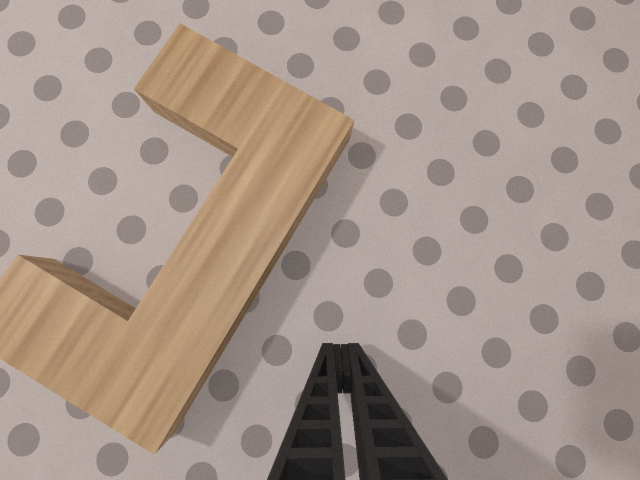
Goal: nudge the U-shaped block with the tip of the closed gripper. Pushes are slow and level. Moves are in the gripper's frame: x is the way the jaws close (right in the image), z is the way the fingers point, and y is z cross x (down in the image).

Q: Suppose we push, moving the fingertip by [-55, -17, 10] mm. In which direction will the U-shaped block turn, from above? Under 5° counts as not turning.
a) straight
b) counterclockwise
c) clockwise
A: c

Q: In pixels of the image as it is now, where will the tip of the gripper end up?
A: [182, 295]

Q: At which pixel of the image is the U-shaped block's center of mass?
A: [193, 235]

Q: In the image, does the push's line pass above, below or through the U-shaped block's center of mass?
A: Below it

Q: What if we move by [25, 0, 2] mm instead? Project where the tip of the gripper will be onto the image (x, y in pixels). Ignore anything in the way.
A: [409, 349]
